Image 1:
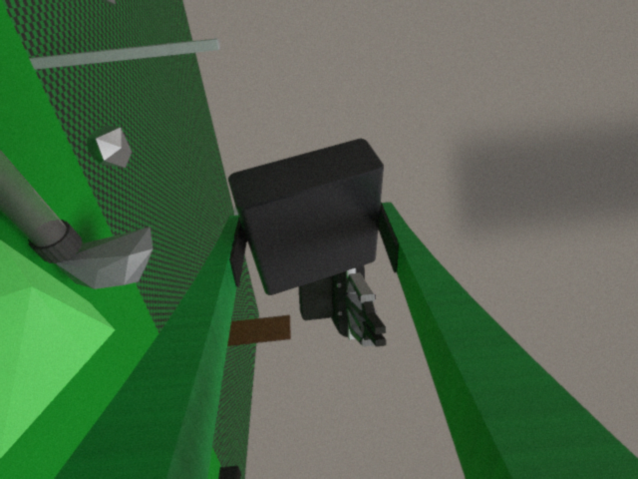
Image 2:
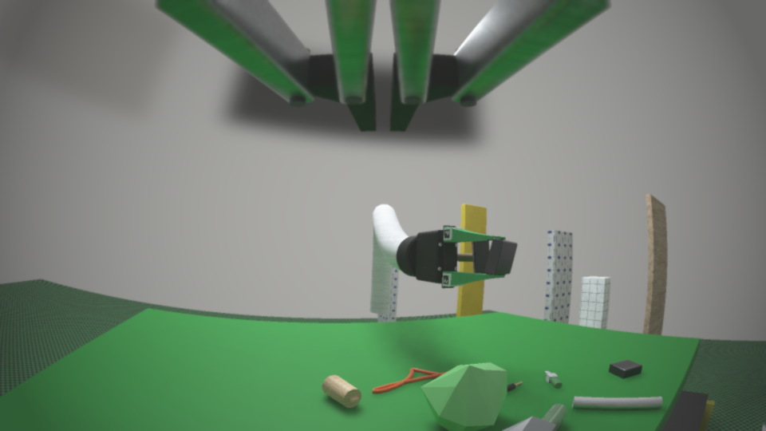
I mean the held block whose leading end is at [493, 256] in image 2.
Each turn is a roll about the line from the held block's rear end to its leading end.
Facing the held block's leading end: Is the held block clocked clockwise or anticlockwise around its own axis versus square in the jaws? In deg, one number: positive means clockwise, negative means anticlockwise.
14.5

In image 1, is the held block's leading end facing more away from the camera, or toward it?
away

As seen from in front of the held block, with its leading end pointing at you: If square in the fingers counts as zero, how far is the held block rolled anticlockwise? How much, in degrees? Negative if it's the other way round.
-14.5
